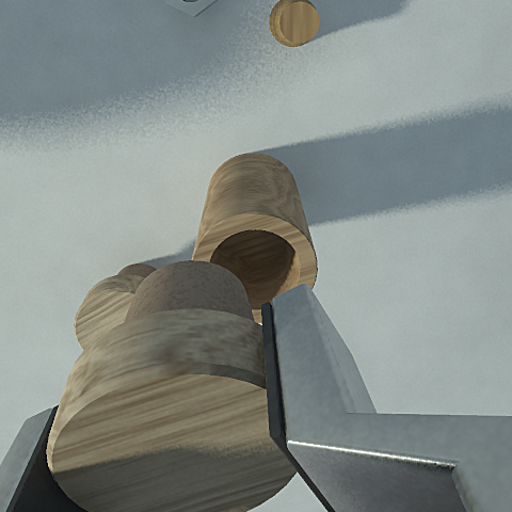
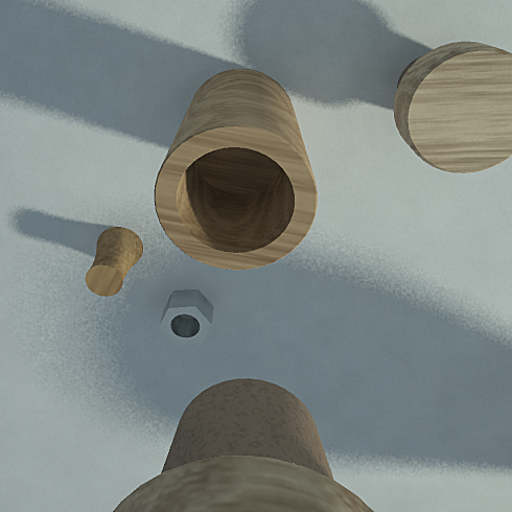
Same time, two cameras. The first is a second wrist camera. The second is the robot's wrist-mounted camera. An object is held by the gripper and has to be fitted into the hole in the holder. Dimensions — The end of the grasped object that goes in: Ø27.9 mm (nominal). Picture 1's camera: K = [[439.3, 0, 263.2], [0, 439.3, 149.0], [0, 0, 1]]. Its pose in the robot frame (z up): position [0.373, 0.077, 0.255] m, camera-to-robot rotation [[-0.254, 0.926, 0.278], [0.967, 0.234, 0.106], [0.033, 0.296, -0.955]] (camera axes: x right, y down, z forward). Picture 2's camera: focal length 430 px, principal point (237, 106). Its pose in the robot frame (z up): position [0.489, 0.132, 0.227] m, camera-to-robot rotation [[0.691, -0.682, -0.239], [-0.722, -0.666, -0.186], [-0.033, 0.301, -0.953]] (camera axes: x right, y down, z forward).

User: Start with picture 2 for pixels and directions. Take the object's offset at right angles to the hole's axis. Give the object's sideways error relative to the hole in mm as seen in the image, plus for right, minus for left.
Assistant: +4 mm

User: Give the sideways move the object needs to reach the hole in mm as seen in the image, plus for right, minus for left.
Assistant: -4 mm

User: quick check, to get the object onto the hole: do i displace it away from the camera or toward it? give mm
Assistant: toward the camera, 22 mm

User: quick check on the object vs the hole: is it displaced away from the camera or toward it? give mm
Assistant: away from the camera, 22 mm

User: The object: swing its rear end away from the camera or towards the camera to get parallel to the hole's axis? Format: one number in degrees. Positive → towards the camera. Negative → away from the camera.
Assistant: -9.3
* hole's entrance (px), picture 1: (254, 271)
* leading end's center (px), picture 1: (191, 305)
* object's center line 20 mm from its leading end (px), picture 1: (187, 392)
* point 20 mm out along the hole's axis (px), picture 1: (255, 312)
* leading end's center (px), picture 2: (247, 442)
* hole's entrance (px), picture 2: (235, 202)
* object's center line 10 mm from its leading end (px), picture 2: (246, 505)
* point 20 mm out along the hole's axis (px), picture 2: (231, 253)
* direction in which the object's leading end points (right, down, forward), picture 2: [0.03, -0.14, 0.99]
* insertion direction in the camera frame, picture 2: [0.03, -0.30, 0.95]
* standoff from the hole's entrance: 40 mm
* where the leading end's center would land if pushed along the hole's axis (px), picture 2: (248, 279)
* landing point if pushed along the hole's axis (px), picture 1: (208, 220)
